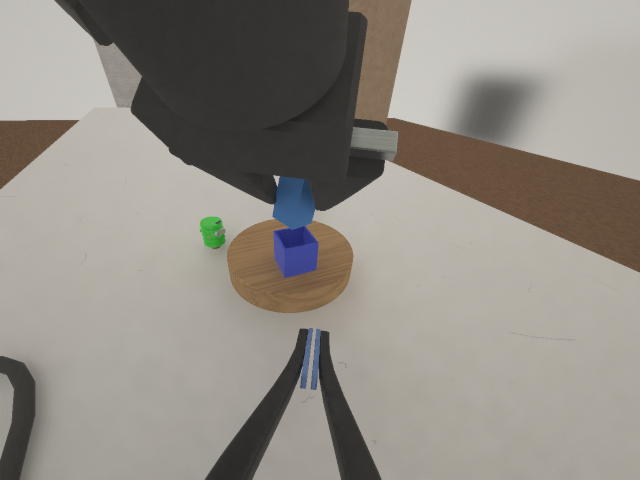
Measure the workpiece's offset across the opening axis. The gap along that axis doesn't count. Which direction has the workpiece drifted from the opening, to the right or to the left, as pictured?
It has drifted to the left.
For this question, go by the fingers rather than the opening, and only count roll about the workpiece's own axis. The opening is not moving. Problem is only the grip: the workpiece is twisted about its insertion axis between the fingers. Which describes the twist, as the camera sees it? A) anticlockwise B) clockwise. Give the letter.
B
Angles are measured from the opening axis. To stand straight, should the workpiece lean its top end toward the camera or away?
toward
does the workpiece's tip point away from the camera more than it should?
no
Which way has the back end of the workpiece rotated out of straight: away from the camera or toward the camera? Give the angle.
Away from the camera, 4.2°
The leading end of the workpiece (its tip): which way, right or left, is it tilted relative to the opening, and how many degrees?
Left, 11.1°
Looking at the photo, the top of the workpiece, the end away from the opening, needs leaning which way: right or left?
left
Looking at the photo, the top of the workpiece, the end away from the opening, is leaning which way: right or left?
right
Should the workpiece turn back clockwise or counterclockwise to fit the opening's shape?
clockwise
